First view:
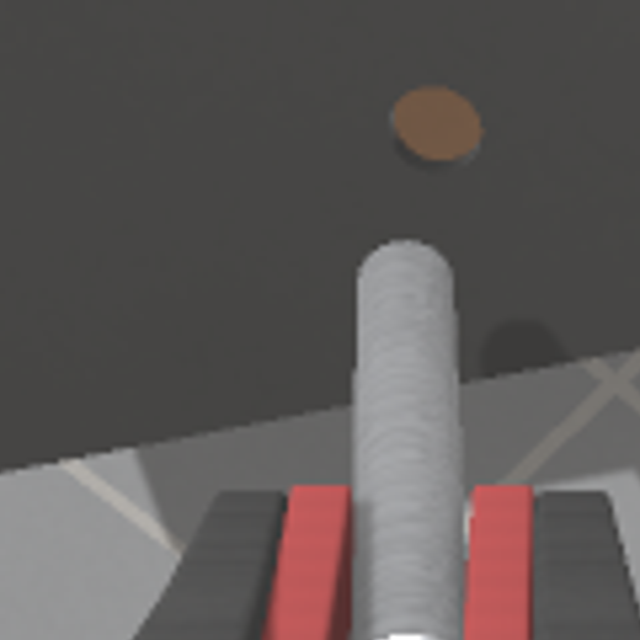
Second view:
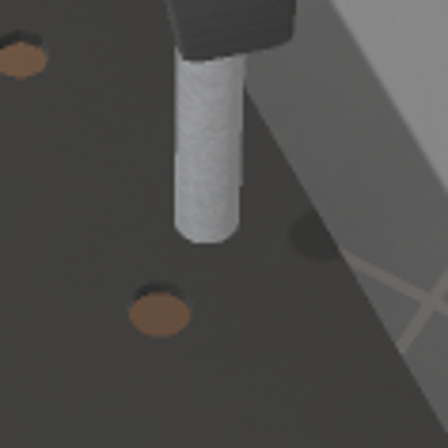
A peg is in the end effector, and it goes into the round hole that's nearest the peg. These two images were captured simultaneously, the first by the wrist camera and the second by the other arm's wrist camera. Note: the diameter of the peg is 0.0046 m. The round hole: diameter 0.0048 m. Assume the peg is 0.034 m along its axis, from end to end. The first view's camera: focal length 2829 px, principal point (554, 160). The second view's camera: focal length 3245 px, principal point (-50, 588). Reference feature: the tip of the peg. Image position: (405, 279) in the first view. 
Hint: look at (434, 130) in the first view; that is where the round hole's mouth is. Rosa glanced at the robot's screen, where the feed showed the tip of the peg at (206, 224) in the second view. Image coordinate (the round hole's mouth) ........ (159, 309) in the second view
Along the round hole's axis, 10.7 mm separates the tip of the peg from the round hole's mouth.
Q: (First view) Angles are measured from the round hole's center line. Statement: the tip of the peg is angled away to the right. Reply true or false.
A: false

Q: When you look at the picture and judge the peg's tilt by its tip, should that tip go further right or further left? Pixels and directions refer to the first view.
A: The tip should go further right.

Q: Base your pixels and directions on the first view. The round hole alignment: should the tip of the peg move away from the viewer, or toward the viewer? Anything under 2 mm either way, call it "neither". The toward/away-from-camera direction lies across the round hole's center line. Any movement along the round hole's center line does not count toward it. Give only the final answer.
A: toward

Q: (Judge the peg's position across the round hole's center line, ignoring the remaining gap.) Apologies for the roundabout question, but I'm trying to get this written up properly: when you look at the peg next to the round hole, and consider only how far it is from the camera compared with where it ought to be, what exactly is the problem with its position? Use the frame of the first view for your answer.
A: It's too far from the camera

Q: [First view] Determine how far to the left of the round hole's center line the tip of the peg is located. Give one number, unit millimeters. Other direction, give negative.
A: -1.0

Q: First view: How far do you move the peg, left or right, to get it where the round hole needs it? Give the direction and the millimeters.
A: 1.0 mm left
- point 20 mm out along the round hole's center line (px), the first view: (372, 311)
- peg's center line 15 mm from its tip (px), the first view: (407, 438)
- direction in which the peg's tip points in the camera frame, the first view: [-0.05, -0.42, 0.91]
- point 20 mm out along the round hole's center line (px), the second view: (167, 155)
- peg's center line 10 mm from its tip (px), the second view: (208, 126)
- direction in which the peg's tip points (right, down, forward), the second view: [0.05, 0.58, 0.81]
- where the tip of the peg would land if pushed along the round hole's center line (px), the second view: (201, 303)
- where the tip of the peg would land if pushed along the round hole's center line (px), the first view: (436, 186)

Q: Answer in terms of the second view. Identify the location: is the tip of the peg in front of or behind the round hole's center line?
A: behind

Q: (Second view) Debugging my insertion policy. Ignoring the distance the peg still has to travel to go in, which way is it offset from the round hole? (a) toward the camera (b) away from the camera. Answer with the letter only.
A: b
